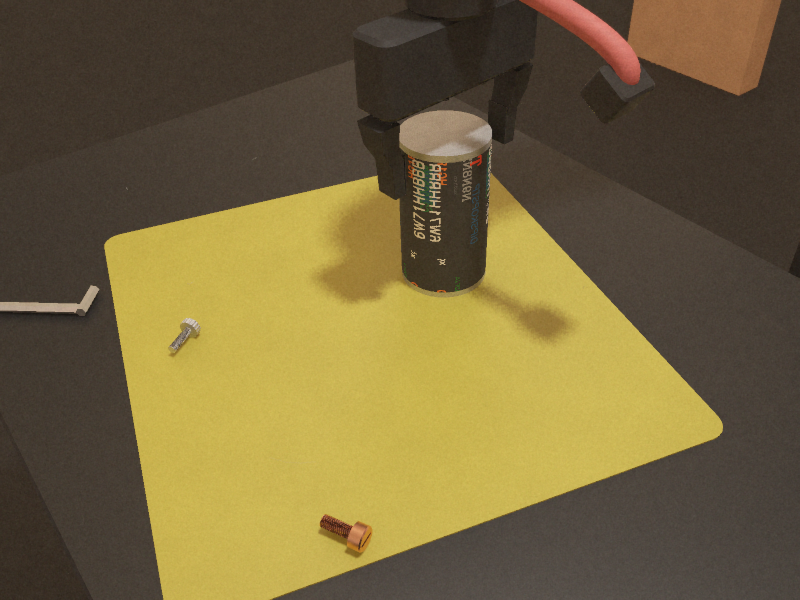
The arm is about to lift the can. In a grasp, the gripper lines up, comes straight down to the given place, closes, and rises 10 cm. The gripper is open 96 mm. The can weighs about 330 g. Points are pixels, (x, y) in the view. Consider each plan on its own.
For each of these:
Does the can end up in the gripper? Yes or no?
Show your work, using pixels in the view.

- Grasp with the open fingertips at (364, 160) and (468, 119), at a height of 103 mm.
Way in: clear.
The fingers overlap it by 19 mm from their tips.
They meet a corner or a slope.
That's too steep for friction to hold.
Answer: No

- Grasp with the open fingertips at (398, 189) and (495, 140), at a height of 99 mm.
Way in: clear.
The fingers overlap it by 23 mm from their tips.
Width at the pads: 65 mm
Once gripped, the pads press on it head-on.
Weight: about 330 g
Center of mass: (444, 206), 6 mm horizontally from the middle of where it's gripped
The pads can hold that.
Answer: Yes

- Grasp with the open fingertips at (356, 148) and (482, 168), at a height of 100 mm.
Way in: a finger hits the can at (487, 135).
Answer: No

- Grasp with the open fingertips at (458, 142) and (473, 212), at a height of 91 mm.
Way in: clear.
The fingers overlap it by 31 mm from their tips.
Width at the pads: 64 mm
Once gripped, the pads press on it about 10° from head-on.
Weight: about 330 g
Center of mass: (444, 206), 15 mm horizontally from the middle of where it's gripped
The pads can hold that.
Answer: Yes

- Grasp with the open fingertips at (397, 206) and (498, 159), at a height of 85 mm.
Way in: clear.
The fingers overlap it by 37 mm from their tips.
Width at the pads: 65 mm
Once gripped, the pads press on it head-on.
Weight: about 330 g
Center of mass: (444, 206), 7 mm horizontally from the middle of where it's gripped
The pads can hold that.
Answer: Yes

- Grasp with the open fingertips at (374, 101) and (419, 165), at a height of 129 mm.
Way in: clear.
Between the pads: nothing. They close 7 mm short of it.
Answer: No

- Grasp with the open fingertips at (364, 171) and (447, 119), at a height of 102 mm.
Way in: clear.
The fingers overlap it by 20 mm from their tips.
They meet a corner or a slope.
That's too steep for friction to hold.
Answer: No

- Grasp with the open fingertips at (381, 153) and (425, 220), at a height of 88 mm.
Way in: clear.
The fingers overlap it by 34 mm from their tips.
They meet a corner or a slope.
That's too steep for friction to hold.
Answer: No
